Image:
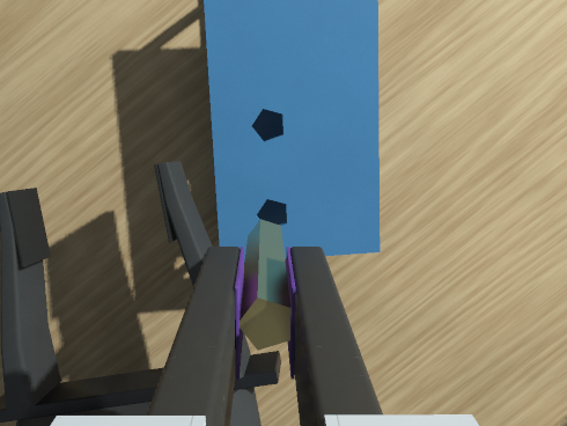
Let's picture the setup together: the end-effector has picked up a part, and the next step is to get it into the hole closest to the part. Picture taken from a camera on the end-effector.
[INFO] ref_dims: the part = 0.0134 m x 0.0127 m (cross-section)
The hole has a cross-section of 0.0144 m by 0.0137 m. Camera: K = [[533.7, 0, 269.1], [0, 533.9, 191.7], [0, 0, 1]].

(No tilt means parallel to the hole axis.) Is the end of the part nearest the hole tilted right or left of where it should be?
right

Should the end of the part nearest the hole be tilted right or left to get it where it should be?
left

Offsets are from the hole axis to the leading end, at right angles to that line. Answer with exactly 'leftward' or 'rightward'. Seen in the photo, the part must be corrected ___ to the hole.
rightward

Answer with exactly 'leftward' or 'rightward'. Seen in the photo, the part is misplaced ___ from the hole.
leftward

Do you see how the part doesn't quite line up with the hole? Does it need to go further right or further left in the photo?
It needs to go further right.
